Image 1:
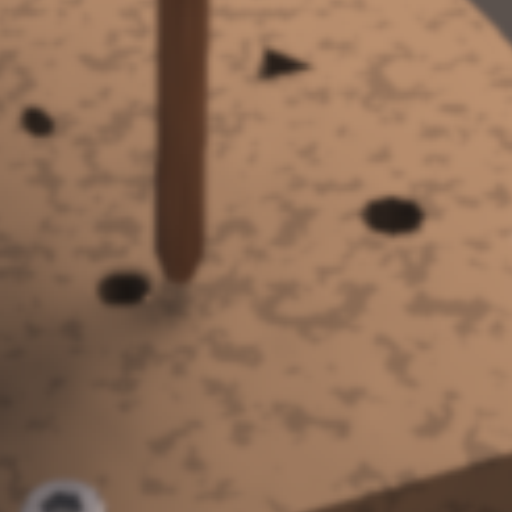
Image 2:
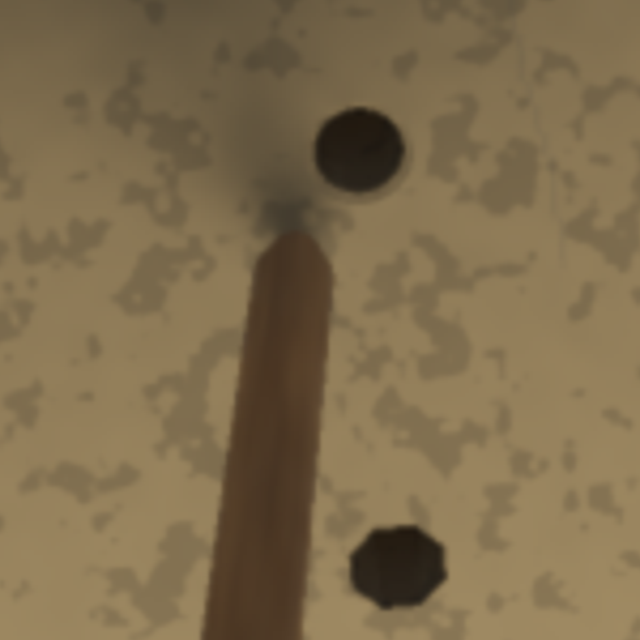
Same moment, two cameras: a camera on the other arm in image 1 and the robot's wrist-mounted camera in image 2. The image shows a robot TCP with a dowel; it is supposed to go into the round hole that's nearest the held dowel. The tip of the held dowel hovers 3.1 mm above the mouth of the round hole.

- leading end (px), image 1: (179, 273)
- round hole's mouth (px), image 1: (122, 285)
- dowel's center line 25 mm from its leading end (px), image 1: (182, 50)
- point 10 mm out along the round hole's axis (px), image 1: (115, 196)
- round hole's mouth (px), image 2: (359, 154)
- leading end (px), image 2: (296, 254)
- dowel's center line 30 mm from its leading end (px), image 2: (262, 546)
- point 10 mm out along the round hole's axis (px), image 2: (367, 226)
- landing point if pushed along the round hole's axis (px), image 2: (294, 232)
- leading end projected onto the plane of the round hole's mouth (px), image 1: (180, 300)

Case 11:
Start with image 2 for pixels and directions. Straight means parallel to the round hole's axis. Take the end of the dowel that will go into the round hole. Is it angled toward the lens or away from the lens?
Toward the lens

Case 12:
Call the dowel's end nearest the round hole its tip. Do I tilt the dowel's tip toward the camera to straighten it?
No.

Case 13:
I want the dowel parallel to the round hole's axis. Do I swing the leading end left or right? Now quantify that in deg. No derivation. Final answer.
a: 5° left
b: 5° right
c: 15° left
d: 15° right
a

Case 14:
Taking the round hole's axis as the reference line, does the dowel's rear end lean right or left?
left

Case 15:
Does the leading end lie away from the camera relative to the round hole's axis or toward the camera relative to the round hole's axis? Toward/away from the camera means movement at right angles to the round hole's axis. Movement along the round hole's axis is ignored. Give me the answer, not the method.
away

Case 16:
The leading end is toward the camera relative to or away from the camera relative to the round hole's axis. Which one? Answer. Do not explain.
away

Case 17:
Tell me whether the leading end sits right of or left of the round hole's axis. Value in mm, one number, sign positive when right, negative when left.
-4.0

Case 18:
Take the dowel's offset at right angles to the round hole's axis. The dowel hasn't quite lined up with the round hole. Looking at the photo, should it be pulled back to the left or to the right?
It should be pulled back to the right.
